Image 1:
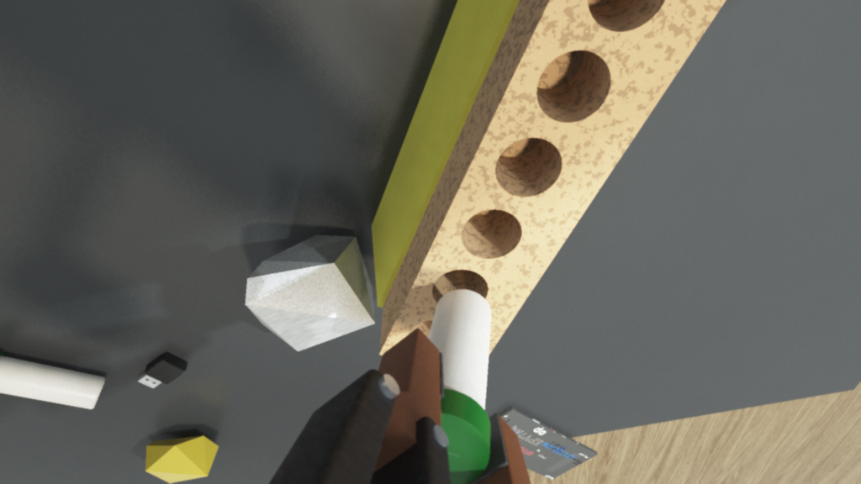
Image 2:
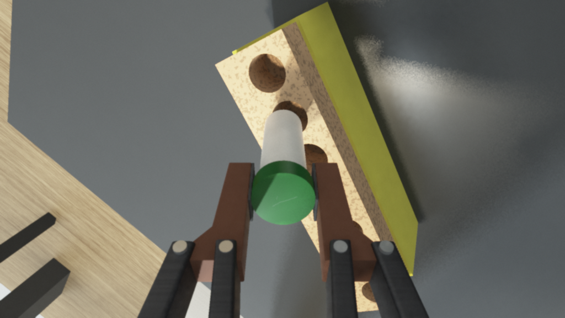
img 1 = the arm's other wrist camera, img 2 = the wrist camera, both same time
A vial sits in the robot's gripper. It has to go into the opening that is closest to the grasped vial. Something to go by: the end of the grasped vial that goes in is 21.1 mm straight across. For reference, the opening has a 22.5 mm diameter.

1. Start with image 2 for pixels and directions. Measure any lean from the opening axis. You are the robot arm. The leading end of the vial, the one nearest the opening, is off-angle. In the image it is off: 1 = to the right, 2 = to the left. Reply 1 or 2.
2
